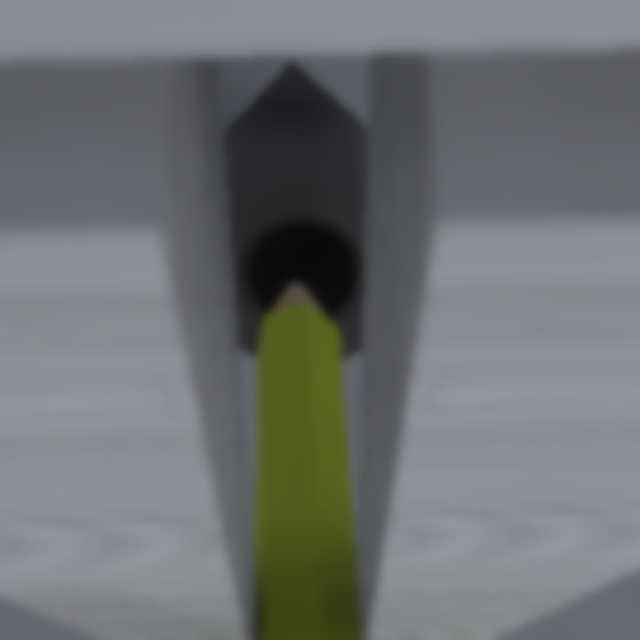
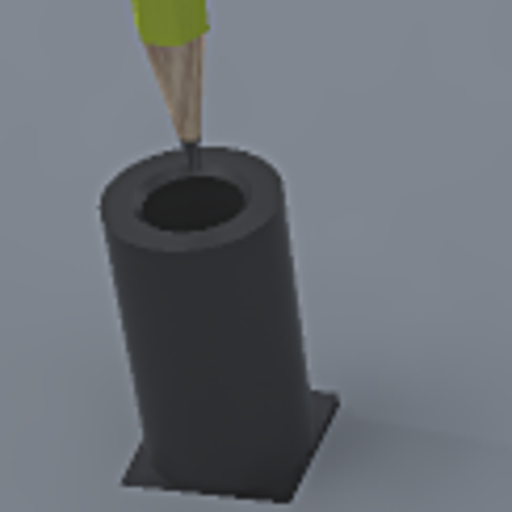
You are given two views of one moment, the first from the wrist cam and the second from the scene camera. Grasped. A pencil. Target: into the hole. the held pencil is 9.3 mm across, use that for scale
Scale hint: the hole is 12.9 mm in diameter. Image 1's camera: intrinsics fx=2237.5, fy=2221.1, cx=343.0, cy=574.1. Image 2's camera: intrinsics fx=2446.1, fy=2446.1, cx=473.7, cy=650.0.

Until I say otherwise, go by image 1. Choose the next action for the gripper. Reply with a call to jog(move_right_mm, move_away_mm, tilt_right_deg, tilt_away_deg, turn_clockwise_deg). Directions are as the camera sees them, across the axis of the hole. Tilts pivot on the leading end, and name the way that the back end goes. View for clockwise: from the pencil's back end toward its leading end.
jog(0.7, 0.8, 0, 0, 0)
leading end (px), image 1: (296, 283)
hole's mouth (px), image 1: (302, 278)
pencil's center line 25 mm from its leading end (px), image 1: (298, 359)
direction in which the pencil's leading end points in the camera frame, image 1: [-0.03, -0.44, 0.90]
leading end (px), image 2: (194, 169)
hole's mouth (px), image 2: (191, 197)
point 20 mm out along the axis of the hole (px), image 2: (168, 55)
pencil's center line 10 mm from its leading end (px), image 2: (183, 99)
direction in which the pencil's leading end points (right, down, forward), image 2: [0.06, 0.71, 0.70]
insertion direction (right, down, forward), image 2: [0.06, 0.72, 0.70]
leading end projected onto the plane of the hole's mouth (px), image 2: (199, 198)
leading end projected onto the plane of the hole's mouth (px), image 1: (295, 271)
